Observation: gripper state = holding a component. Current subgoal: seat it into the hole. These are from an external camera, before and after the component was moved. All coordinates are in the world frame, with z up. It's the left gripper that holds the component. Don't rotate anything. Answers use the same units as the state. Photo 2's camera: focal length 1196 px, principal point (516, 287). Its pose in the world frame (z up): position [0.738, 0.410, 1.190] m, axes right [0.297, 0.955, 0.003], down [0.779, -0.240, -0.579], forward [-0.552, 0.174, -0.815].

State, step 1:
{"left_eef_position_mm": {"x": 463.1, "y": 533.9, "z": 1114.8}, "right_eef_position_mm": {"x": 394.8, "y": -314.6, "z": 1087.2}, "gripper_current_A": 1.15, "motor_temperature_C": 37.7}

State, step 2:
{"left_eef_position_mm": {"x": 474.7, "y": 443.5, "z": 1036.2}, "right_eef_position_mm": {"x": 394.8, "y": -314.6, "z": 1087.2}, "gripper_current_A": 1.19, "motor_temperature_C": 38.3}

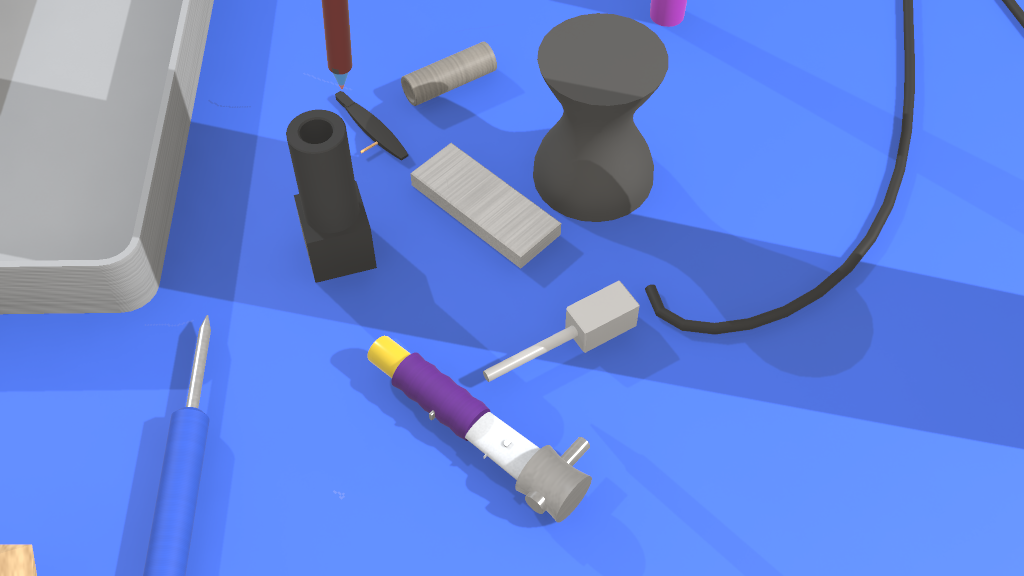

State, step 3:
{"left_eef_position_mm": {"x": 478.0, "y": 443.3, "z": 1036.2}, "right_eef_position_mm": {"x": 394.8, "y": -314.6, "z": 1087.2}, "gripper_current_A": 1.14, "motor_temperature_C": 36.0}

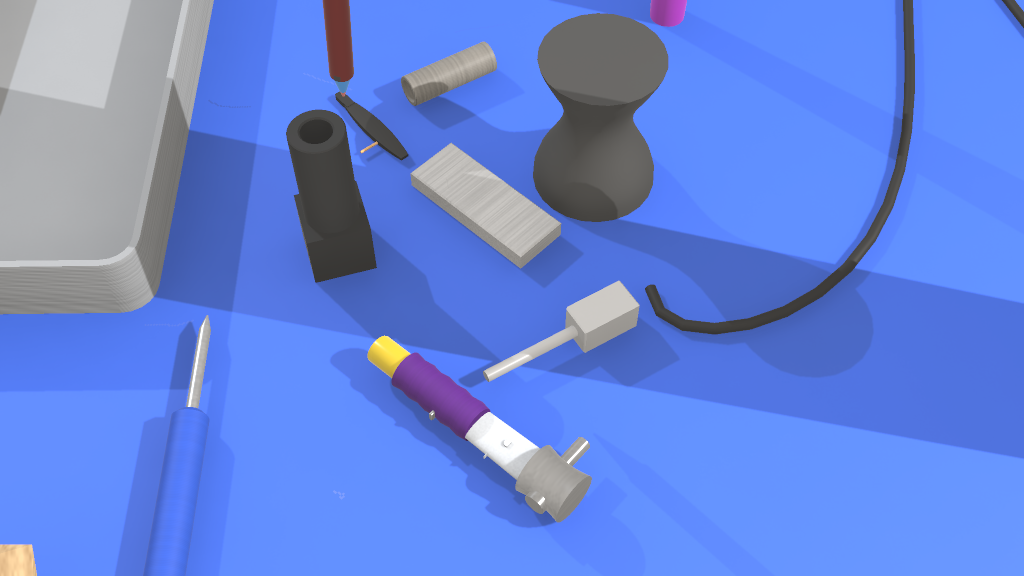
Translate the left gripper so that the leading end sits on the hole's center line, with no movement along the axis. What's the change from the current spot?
{"x": 4.2, "y": -10.9, "z": 0.0}
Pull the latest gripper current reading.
1.14 A
